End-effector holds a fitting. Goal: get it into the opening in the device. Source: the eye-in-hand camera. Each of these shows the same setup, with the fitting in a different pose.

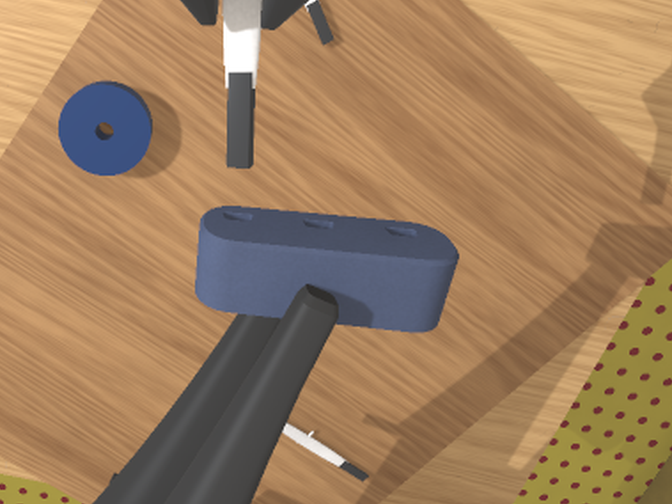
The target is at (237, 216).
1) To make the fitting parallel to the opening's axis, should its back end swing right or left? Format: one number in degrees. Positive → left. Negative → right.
-4
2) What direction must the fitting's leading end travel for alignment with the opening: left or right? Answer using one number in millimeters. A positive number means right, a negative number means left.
0.8
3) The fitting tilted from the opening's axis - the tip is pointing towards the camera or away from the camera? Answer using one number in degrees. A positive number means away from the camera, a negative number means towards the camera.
-8
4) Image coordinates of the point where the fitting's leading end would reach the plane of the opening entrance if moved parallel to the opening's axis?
(233, 222)
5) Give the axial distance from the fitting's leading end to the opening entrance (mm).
12.4

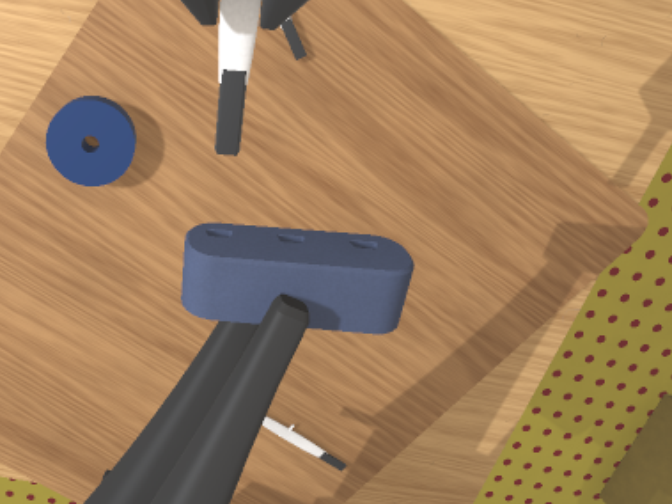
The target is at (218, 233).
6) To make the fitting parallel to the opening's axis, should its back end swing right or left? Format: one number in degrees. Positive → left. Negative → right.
0
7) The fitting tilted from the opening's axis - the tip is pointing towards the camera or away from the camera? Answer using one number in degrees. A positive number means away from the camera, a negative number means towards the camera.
7
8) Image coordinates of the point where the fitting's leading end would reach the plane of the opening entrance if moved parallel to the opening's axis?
(218, 241)
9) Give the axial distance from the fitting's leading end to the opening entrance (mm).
21.6

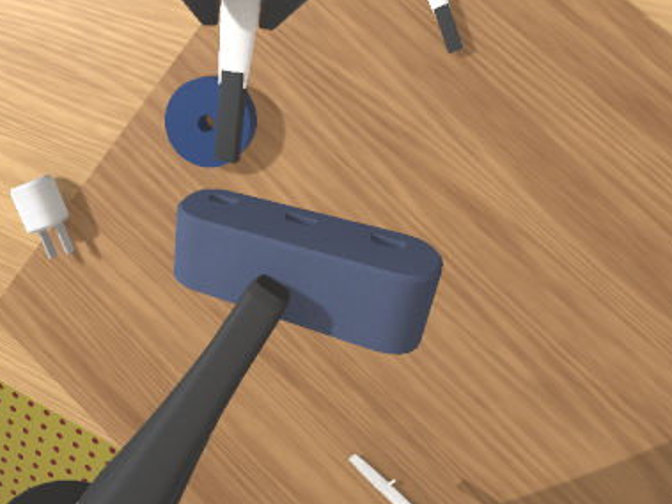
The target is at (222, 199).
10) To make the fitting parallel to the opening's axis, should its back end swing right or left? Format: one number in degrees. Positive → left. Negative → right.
0
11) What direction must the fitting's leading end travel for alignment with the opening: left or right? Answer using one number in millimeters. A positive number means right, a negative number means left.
0.0
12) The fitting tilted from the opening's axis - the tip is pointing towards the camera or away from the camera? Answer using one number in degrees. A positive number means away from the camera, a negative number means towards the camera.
0
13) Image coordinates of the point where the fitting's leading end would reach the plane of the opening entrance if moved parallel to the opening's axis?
(222, 199)
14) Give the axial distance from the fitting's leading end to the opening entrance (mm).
9.0

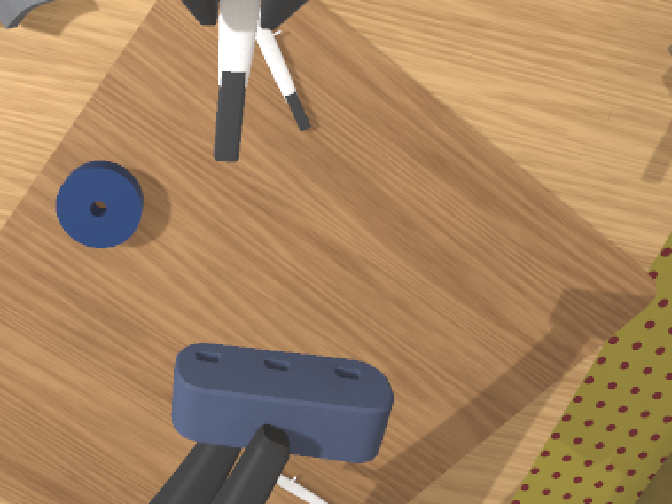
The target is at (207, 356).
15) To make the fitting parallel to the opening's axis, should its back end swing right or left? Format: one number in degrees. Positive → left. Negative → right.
0
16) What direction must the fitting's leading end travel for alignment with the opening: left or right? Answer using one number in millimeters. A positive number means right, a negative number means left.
0.0
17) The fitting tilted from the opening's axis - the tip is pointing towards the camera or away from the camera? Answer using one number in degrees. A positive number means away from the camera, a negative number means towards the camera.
0
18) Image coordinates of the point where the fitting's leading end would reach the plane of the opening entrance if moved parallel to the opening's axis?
(207, 356)
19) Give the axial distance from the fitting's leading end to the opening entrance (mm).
51.9

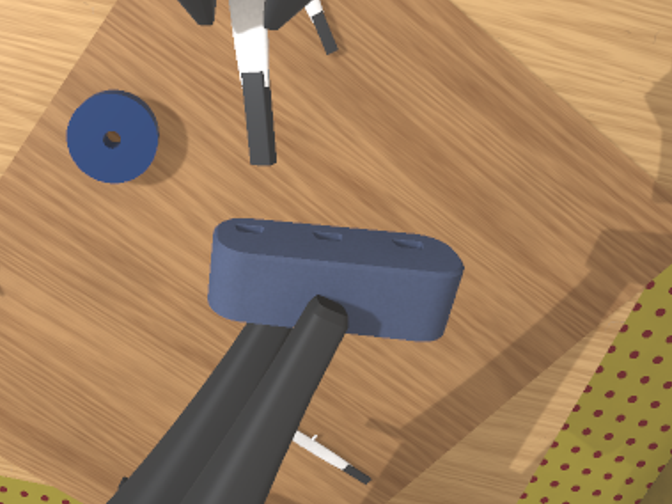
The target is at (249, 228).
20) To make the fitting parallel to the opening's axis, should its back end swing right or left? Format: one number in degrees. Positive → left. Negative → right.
-12
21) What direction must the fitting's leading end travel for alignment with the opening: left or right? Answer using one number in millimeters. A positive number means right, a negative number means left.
-1.1
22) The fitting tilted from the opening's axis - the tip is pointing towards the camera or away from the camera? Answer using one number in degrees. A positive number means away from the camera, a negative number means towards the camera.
-4
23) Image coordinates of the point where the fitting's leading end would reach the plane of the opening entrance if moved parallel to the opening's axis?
(253, 237)
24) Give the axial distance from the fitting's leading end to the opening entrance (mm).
16.8

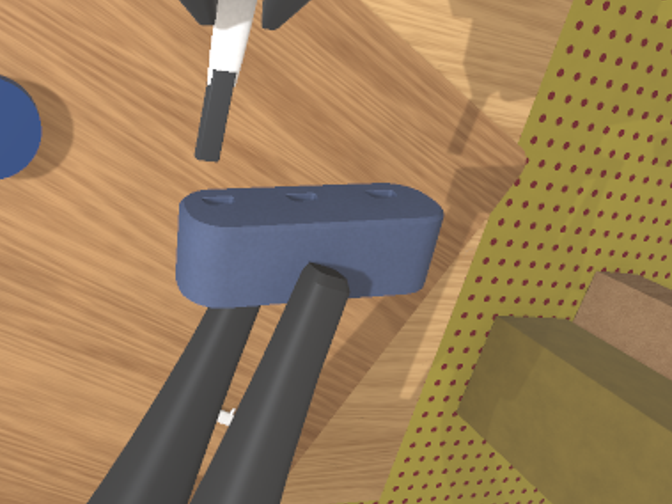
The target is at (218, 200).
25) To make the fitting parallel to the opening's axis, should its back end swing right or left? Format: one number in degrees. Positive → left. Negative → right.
6
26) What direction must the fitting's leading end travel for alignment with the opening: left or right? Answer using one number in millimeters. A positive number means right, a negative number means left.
2.9
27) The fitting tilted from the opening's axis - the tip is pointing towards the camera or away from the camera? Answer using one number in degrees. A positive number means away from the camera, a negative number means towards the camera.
-2
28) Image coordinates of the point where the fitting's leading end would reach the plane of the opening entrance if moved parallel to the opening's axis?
(206, 177)
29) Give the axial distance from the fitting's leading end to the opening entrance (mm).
3.9

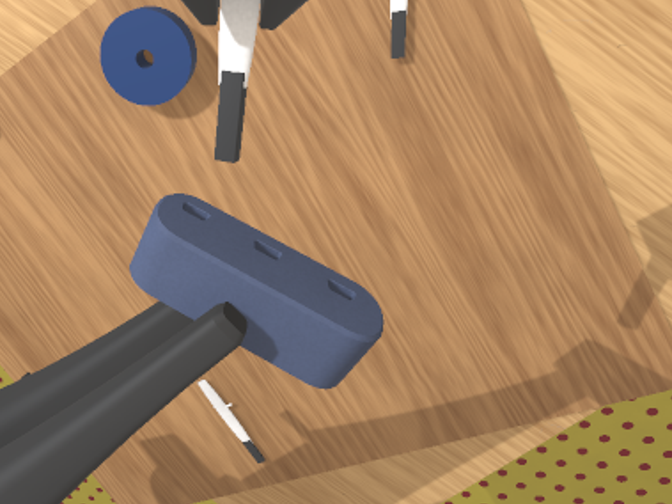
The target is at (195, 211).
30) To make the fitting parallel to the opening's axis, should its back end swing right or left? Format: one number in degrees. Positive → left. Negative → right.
-20
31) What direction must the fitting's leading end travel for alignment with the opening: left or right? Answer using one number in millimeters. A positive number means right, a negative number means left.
-0.9
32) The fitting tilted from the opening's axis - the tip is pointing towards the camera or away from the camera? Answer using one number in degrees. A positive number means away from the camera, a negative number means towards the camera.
-6
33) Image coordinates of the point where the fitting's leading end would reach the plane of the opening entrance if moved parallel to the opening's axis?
(204, 202)
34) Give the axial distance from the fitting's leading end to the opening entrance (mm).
11.6

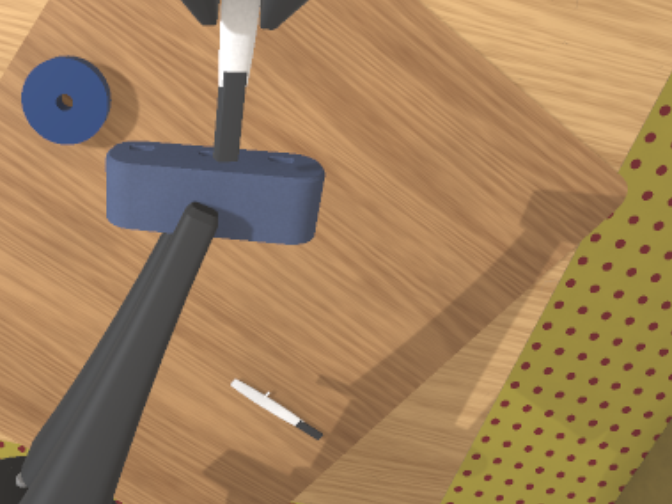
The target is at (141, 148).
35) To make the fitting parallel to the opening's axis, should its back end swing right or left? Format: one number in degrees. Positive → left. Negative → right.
0
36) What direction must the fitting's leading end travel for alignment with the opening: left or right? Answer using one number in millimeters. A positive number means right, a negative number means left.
-19.0
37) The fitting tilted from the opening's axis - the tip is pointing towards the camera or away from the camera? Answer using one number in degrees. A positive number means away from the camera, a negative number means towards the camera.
0
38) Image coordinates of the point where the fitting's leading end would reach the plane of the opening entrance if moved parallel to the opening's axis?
(224, 186)
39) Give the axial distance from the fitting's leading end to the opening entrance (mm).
5.9
